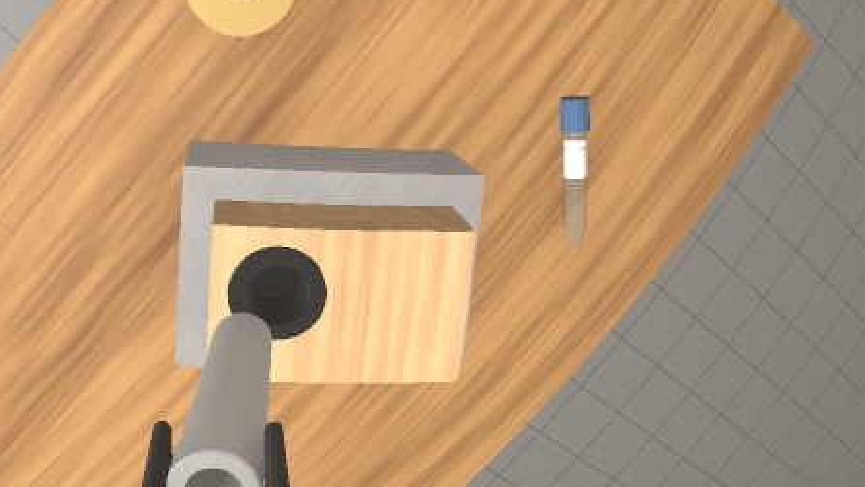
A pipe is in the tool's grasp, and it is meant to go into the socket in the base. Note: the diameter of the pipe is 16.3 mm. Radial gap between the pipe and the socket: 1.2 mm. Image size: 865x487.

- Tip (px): (242, 340)
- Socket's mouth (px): (277, 296)
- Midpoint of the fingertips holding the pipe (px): (218, 447)
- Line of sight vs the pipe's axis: 16°
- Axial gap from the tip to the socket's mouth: 10.2 mm
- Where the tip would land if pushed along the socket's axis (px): (242, 325)
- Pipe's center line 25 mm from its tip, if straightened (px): (243, 380)
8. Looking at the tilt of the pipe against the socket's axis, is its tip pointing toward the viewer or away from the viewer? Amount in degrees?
8° away
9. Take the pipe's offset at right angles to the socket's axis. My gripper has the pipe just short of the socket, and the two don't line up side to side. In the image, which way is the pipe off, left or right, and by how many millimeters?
Left, 10.8 mm
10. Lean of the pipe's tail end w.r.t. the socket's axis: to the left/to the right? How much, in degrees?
3° left
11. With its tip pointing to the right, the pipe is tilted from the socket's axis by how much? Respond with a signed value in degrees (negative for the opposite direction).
3
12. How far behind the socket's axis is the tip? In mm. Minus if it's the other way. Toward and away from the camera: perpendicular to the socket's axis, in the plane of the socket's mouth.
8.5
